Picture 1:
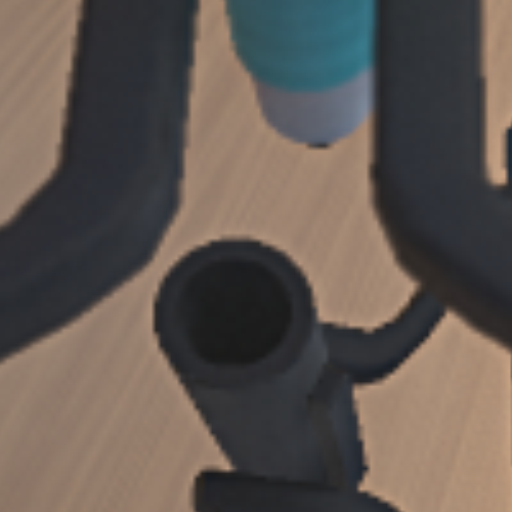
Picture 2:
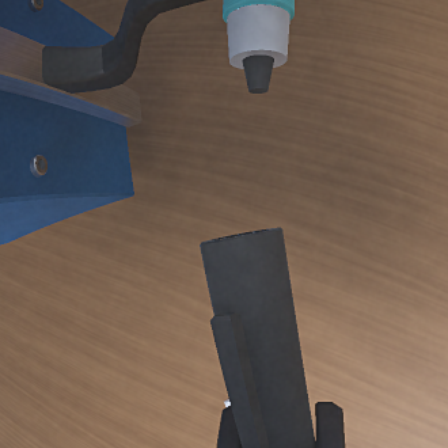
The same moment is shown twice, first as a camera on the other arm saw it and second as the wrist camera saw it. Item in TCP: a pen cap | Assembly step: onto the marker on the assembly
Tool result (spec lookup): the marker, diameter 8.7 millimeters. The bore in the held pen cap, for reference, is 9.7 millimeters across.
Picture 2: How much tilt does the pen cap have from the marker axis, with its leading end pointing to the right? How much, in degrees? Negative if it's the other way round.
-6
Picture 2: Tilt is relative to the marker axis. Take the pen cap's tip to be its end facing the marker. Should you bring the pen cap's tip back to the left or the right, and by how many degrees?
The right, 6°
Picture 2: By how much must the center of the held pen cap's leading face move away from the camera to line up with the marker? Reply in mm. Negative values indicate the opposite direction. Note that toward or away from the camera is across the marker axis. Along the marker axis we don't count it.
-8.9
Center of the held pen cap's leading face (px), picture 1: (233, 312)
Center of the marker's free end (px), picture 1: (320, 133)
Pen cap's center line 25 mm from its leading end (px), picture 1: (264, 389)
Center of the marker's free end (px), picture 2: (258, 91)
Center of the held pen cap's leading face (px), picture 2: (240, 234)
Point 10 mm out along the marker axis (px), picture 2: (259, 158)
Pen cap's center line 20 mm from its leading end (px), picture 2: (261, 348)
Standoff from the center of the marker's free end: 21.1 mm
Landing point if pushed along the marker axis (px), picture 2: (236, 108)
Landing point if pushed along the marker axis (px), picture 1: (199, 188)
